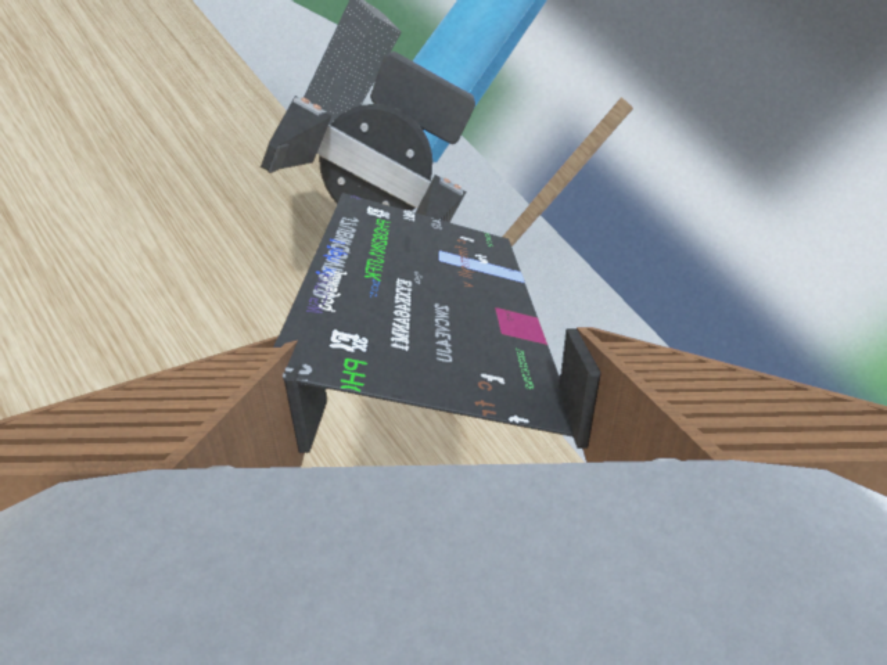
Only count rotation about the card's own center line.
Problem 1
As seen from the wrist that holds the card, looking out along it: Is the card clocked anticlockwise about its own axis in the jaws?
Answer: No

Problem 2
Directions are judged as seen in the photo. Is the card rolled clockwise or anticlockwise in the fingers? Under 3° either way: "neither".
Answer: Clockwise

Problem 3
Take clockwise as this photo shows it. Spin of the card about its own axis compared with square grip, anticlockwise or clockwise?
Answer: Clockwise

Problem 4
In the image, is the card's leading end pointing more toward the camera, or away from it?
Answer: Away

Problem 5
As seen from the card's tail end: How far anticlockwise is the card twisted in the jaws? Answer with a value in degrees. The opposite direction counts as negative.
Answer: -17
